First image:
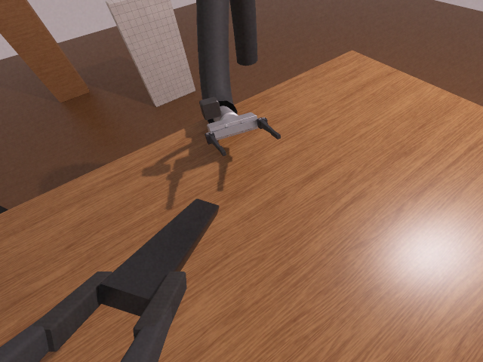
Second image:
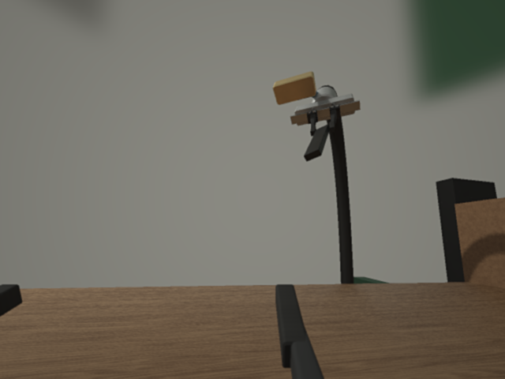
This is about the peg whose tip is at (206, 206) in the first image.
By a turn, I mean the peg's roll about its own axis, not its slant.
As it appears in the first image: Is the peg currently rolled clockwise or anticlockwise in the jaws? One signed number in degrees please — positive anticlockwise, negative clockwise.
-17

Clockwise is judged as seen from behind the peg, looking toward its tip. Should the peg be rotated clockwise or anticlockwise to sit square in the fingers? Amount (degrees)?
anticlockwise, 17°

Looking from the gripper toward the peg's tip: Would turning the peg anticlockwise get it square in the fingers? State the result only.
yes

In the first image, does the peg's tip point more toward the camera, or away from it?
away
